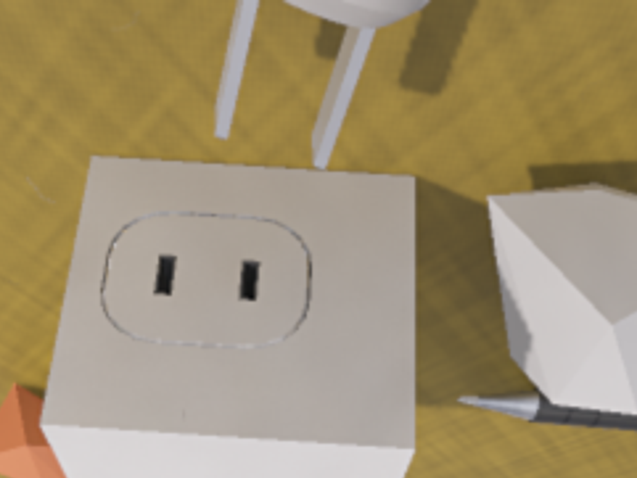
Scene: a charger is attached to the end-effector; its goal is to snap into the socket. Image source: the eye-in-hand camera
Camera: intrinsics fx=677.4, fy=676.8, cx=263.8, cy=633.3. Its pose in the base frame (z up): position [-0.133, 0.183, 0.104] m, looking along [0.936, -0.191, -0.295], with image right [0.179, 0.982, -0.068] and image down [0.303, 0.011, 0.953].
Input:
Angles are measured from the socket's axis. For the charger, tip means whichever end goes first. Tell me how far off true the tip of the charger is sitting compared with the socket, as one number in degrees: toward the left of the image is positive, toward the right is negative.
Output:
16°
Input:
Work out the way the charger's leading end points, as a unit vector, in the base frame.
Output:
[0.88, -0.44, 0.16]
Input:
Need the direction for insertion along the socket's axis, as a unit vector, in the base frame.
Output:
[0.98, -0.19, 0.00]
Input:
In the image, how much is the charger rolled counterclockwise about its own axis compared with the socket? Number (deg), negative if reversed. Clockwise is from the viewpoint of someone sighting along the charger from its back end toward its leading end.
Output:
+4
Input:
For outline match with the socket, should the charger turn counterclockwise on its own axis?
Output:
No
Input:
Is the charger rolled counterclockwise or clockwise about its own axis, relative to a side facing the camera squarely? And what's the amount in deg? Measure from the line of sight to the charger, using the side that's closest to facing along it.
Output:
Counterclockwise, 10 deg
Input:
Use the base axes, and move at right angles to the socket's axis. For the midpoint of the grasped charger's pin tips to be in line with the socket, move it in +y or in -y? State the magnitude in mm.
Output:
-y, 8.7 mm
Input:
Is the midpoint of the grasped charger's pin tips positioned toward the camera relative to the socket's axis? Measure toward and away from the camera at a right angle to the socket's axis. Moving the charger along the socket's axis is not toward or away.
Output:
No
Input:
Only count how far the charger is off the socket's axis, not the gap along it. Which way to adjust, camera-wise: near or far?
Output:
Near.
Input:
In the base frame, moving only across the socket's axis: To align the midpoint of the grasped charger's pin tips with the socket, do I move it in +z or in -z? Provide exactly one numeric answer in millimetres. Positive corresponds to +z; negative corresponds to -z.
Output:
+3.7
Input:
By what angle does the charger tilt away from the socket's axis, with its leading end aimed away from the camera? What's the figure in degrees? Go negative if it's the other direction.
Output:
-8
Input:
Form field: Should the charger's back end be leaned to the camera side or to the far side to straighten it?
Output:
The back end should be leaned 8° to the camera side.
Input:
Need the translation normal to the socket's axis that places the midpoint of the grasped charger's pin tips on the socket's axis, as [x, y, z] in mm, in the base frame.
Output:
[-1.7, -8.7, 3.7]
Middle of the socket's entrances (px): [207, 277]
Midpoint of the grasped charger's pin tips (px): [269, 140]
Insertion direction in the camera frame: [-0.01, 0.30, 0.96]
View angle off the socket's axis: 45 deg
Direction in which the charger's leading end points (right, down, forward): [-0.29, 0.41, 0.87]
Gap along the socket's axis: 18.7 mm
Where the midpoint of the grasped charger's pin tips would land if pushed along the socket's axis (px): [267, 261]
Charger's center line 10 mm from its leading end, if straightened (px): [271, 51]
